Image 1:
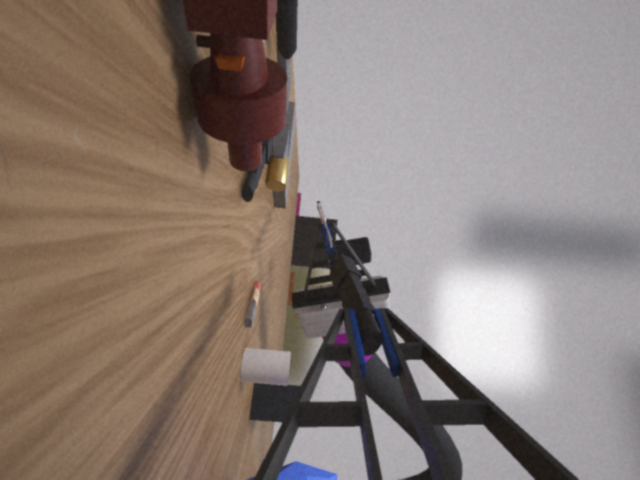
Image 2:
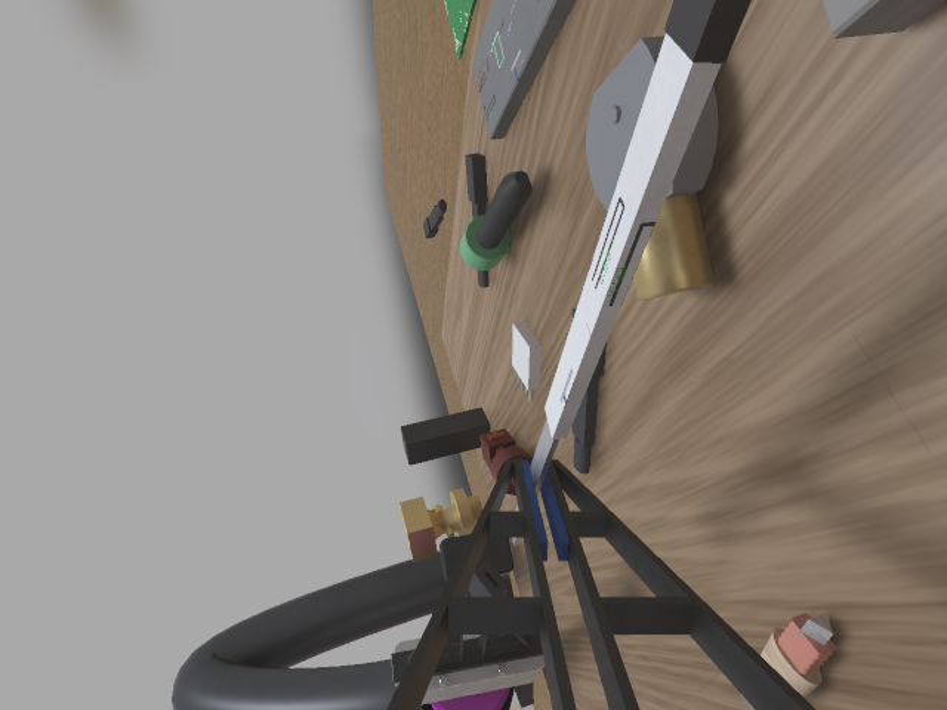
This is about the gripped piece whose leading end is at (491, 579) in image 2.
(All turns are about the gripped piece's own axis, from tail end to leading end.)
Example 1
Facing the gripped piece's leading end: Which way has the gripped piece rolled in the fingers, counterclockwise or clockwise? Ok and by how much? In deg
29° counterclockwise
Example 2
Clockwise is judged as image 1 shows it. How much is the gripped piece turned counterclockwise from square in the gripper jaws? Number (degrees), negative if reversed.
-29
